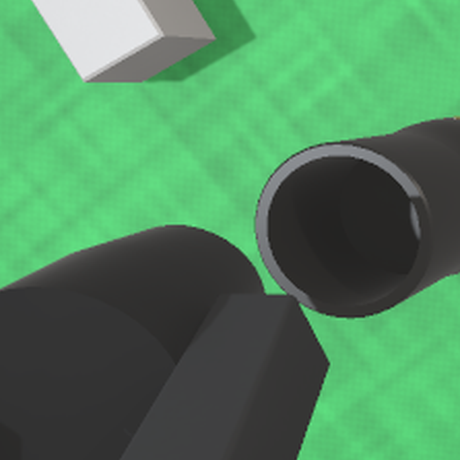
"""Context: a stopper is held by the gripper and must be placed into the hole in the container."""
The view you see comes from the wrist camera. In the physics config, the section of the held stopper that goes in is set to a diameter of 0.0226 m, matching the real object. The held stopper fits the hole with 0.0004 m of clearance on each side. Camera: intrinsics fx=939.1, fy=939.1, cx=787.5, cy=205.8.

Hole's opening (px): [343, 231]
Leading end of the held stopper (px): [189, 293]
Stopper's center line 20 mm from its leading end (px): [86, 376]
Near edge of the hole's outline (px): [414, 206]
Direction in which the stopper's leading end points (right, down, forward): [-0.06, -0.35, 0.94]
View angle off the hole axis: 27°
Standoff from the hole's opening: 27.1 mm
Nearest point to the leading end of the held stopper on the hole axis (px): [240, 266]
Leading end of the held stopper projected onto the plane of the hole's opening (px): [301, 253]
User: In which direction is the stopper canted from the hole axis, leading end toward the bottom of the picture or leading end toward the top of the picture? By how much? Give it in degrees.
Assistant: Up, 13°
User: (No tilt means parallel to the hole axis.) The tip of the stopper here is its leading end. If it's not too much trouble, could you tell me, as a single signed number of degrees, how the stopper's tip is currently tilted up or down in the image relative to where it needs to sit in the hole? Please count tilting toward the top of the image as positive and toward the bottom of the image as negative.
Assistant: +13°
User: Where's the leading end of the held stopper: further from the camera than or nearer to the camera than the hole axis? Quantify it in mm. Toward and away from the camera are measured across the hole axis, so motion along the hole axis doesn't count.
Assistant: Further, 7.3 mm
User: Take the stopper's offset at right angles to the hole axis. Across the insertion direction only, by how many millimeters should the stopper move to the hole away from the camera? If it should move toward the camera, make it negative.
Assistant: -7.3 mm
